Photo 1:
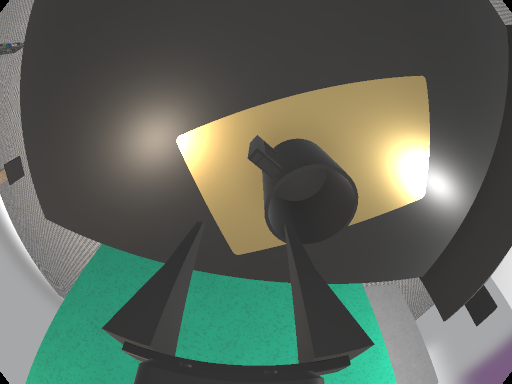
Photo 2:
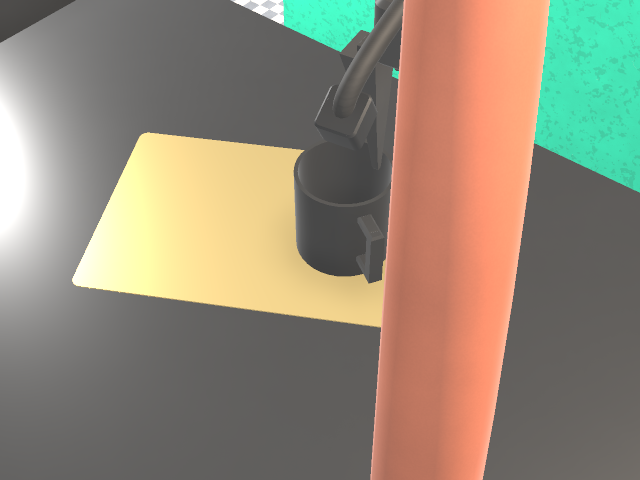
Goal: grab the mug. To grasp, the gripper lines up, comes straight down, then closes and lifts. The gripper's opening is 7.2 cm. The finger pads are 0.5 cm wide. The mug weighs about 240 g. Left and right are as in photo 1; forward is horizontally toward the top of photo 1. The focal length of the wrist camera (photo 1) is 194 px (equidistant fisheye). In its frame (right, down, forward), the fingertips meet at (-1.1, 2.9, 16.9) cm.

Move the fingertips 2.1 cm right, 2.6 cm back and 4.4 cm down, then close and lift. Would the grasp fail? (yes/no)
yes

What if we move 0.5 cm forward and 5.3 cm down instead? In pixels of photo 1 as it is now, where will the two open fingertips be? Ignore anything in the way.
(214, 190) and (279, 191)

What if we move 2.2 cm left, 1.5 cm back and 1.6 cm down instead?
(189, 224) and (258, 226)
